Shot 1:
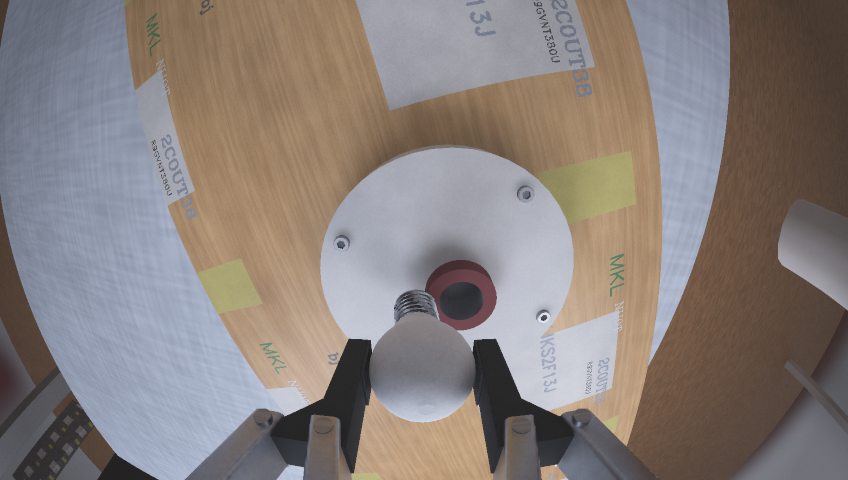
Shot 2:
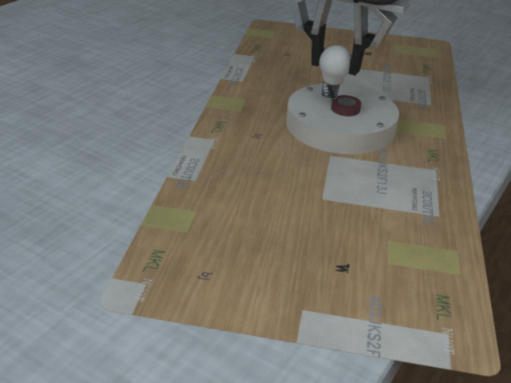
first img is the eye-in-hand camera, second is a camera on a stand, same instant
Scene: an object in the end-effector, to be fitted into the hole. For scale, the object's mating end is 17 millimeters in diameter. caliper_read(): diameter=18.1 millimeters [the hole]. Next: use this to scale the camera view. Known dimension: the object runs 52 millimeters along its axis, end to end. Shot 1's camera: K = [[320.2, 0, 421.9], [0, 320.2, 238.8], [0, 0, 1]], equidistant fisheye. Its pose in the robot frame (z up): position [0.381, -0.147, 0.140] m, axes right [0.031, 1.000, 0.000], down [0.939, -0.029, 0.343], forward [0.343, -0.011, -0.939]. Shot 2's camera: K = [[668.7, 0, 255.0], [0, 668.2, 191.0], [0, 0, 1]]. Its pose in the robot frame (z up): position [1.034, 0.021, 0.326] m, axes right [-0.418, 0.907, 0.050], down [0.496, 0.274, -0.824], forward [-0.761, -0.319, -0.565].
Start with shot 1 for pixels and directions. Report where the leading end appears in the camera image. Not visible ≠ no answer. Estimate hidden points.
(414, 306)
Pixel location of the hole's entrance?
(461, 301)
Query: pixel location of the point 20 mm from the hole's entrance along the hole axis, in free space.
(467, 331)
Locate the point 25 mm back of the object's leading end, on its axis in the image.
(419, 346)
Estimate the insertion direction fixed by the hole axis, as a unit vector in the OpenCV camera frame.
[0.00, -0.34, 0.94]
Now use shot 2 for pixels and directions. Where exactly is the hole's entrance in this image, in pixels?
(346, 101)
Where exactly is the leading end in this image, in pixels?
(329, 95)
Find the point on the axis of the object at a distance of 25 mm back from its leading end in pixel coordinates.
(333, 73)
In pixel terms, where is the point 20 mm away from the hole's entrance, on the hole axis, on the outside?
(349, 83)
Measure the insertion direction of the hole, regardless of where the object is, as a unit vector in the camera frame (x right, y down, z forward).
[-0.05, 0.82, 0.56]
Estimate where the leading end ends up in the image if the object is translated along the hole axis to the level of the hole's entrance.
(328, 97)
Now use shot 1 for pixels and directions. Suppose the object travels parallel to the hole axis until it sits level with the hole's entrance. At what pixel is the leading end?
(415, 304)
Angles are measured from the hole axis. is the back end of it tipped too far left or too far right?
right
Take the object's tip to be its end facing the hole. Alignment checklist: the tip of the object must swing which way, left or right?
right
